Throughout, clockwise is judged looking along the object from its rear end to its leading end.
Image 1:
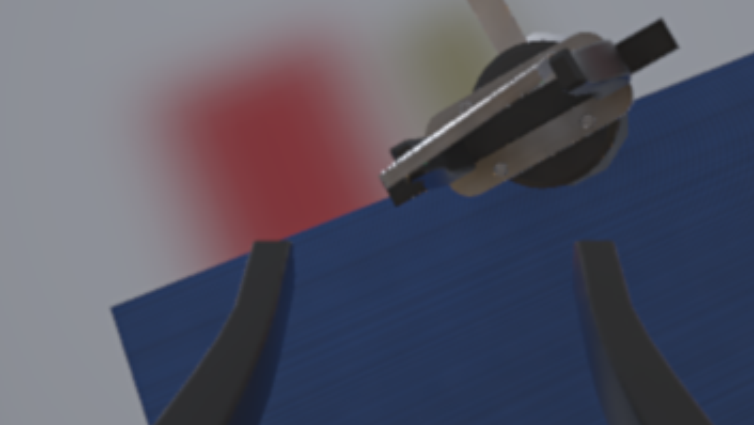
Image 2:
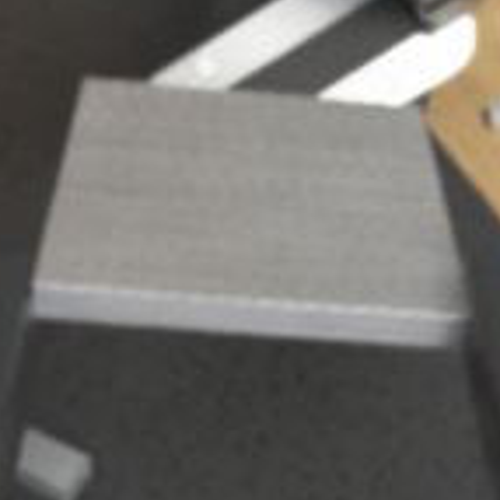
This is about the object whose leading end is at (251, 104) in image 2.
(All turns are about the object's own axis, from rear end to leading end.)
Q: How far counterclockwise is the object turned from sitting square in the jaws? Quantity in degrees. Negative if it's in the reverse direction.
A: -5

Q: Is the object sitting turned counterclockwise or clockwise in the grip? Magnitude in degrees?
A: clockwise, 5°

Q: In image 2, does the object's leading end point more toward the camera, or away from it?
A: away

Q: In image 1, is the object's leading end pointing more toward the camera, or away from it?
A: toward
